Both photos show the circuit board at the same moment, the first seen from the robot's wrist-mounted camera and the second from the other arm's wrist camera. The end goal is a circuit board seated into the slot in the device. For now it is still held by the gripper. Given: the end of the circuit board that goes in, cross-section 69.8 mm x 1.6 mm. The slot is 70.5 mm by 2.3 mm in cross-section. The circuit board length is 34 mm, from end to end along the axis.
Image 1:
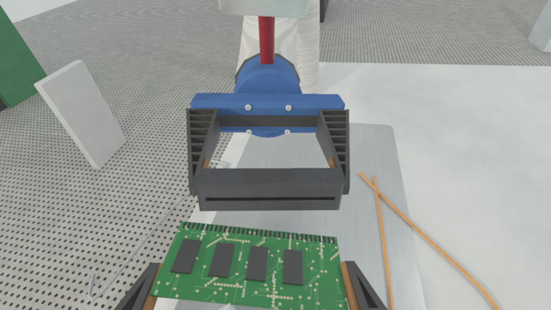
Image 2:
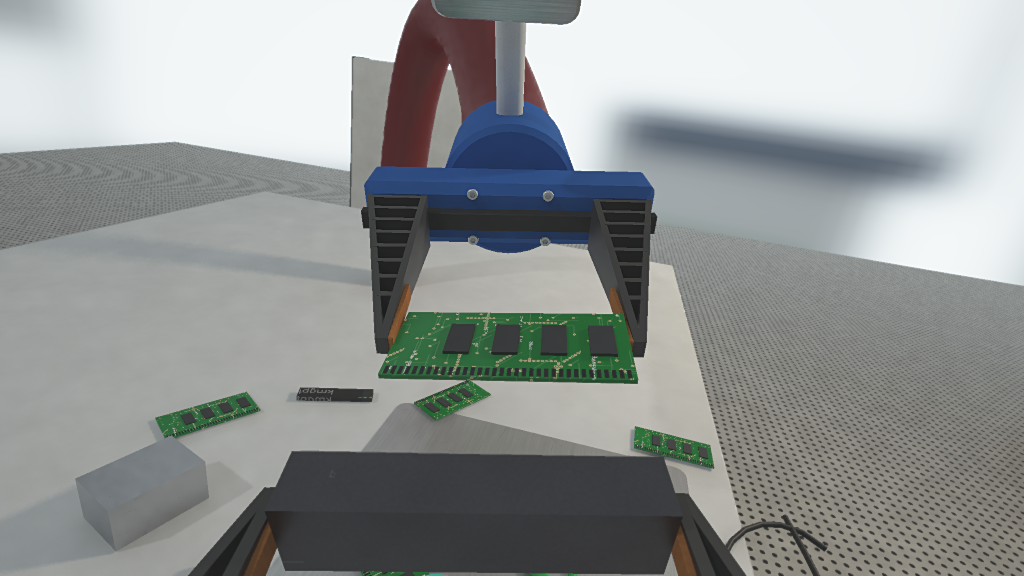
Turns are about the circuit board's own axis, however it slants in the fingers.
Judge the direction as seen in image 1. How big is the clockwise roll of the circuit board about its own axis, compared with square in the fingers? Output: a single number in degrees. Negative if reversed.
3
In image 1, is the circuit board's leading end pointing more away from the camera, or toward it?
away
